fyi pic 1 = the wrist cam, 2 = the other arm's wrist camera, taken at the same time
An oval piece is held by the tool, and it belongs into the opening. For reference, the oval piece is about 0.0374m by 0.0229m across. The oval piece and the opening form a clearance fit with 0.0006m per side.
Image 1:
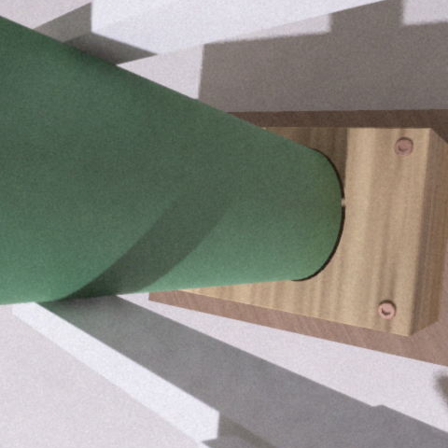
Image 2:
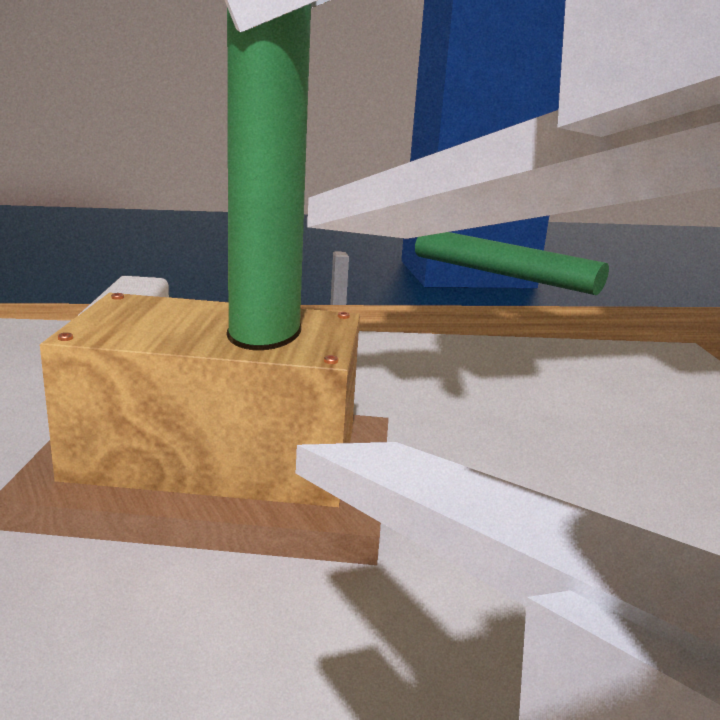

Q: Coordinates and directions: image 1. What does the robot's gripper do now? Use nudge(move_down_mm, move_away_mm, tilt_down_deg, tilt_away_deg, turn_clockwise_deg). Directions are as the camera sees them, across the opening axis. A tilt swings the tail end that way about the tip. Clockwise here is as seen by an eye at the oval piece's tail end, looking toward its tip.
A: nudge(0.1, 0.0, 0, 0, 0)
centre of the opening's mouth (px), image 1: [300, 214]
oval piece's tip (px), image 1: [298, 213]
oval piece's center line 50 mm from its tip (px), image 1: [221, 201]
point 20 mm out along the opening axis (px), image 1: [274, 210]
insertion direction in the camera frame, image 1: [0.63, 0.07, 0.77]
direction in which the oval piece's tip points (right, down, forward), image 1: [0.63, 0.08, 0.77]
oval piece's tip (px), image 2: [264, 325]
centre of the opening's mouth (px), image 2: [264, 329]
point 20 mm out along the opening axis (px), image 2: [265, 271]
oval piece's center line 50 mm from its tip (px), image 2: [267, 171]
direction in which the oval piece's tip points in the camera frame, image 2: [-0.07, 0.92, 0.38]
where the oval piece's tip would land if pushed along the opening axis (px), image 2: [264, 329]
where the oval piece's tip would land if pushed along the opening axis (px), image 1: [300, 214]

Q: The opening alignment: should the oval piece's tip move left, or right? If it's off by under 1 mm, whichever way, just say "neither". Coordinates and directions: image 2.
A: neither
